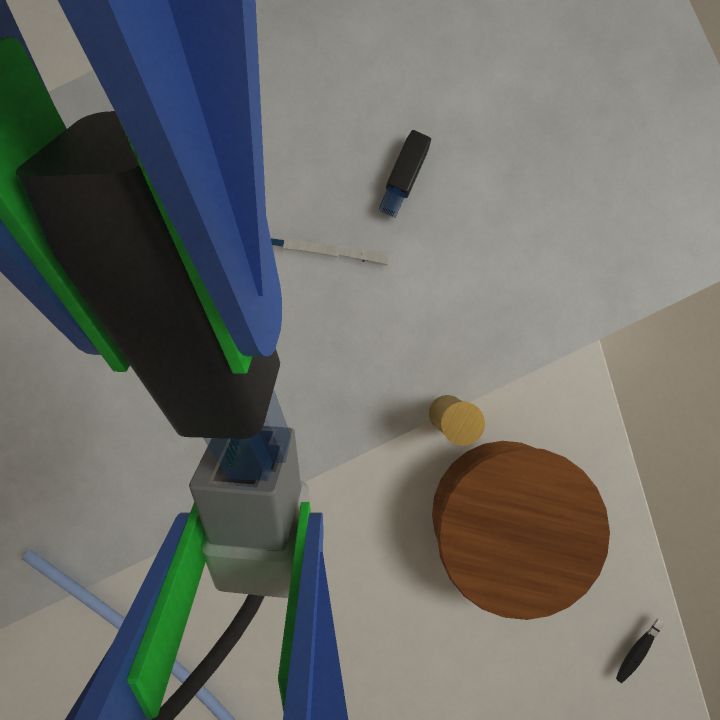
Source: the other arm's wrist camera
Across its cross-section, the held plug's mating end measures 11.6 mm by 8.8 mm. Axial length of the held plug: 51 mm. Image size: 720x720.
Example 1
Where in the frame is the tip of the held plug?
(257, 449)
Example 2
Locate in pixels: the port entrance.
(244, 454)
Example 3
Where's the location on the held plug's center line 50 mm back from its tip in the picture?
(115, 153)
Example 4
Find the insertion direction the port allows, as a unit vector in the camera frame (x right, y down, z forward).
[0.00, 0.80, 0.59]
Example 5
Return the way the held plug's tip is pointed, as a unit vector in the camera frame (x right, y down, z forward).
[0.08, 0.67, 0.74]
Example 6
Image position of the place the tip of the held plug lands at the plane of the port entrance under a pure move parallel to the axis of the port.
(258, 455)
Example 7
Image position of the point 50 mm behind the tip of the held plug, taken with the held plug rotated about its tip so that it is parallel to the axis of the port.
(194, 120)
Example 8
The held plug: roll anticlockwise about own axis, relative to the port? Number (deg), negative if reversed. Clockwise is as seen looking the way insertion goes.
0
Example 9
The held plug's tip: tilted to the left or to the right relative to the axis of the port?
right
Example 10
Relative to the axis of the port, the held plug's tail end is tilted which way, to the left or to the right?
left
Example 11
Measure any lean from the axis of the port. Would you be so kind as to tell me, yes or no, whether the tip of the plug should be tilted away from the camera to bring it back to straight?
No
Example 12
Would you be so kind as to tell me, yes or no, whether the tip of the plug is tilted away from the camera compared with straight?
Yes
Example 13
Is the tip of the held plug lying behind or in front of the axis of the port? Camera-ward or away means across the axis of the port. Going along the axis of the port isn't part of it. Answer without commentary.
in front
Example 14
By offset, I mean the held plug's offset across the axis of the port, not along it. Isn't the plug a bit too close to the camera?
Yes
